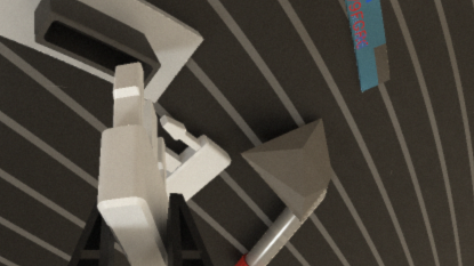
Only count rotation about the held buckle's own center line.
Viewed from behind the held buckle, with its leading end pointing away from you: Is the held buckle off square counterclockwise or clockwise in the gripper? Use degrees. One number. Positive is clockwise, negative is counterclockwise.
-13
